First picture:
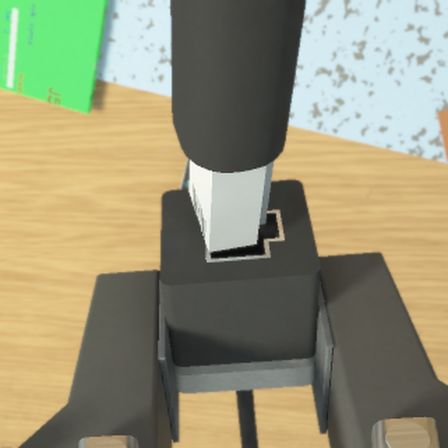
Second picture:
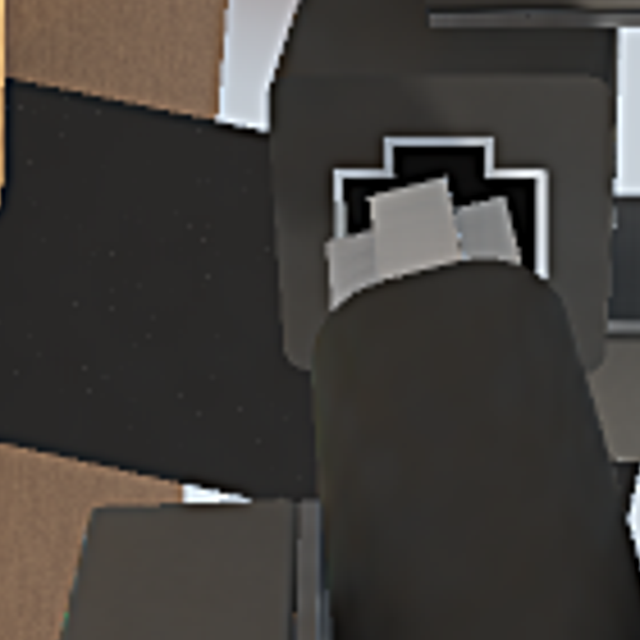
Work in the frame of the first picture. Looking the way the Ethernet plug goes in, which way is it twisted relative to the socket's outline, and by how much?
Counterclockwise, 12°
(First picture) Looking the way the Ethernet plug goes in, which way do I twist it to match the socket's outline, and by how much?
Clockwise, 12°
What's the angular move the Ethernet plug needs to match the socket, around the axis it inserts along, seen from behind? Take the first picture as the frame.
12 degrees clockwise
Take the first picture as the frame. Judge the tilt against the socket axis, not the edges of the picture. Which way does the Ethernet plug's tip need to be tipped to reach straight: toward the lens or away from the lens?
Toward the lens, by 9°.
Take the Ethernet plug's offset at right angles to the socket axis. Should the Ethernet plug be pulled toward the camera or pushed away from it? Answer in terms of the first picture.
pulled
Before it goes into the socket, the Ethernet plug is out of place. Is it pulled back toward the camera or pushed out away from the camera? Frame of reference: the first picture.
Pushed out
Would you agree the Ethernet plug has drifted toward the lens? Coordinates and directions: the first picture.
No
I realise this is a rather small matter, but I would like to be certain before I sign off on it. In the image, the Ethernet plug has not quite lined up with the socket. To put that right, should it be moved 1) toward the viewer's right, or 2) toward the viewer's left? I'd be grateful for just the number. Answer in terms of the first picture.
1
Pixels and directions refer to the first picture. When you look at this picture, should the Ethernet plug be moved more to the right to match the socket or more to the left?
right
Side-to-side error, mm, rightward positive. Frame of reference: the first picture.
-1.8 mm
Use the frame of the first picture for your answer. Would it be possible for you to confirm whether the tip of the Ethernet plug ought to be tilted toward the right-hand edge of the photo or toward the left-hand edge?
It ought to be tilted toward the right-hand edge.
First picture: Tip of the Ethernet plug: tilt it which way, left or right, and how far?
5° to the right
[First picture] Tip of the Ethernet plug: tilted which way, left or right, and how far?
5° to the left
